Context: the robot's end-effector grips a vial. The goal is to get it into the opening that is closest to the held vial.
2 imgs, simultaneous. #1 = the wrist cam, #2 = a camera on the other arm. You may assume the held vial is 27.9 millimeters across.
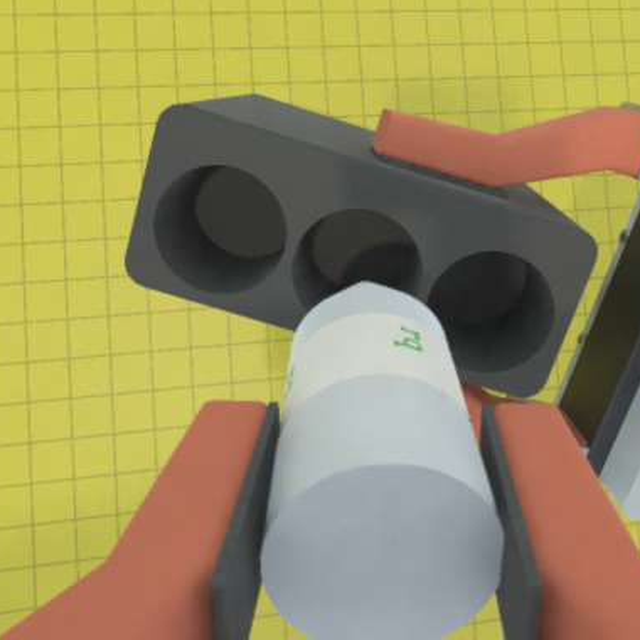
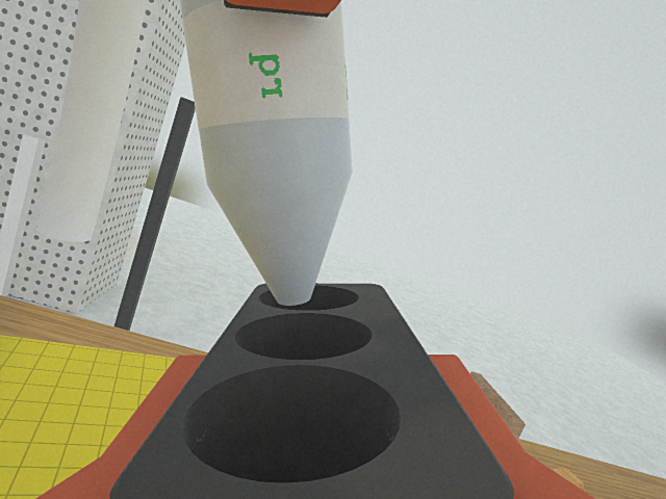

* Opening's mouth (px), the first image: (357, 272)
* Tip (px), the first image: (365, 296)
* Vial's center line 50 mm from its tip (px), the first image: (376, 451)
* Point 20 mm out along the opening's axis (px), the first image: (352, 303)
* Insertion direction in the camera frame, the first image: [0.00, -0.23, 0.97]
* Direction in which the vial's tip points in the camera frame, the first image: [-0.06, -0.34, 0.94]
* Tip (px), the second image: (294, 299)
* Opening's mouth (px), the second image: (304, 332)
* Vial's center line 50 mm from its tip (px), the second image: (266, 38)
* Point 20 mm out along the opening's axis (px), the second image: (304, 241)
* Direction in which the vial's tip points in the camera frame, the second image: [0.08, 0.97, 0.22]
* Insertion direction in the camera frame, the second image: [-0.01, 0.99, 0.13]
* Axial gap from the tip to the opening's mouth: 8.2 mm
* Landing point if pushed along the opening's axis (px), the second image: (294, 337)
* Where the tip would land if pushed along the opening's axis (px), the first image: (366, 284)
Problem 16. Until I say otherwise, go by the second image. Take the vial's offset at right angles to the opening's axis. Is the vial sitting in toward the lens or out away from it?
in
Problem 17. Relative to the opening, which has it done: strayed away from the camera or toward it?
toward
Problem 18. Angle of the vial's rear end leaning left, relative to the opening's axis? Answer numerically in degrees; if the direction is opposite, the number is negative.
5.5
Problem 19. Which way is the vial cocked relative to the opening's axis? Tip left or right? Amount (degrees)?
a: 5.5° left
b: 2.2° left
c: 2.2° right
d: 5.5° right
d
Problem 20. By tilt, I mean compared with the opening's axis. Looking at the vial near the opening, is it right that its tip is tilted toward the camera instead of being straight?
No
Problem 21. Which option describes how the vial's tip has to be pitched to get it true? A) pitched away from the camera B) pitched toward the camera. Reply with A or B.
B
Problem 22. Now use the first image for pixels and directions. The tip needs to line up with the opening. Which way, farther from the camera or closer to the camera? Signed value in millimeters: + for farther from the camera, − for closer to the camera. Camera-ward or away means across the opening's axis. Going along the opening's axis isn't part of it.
-2.5
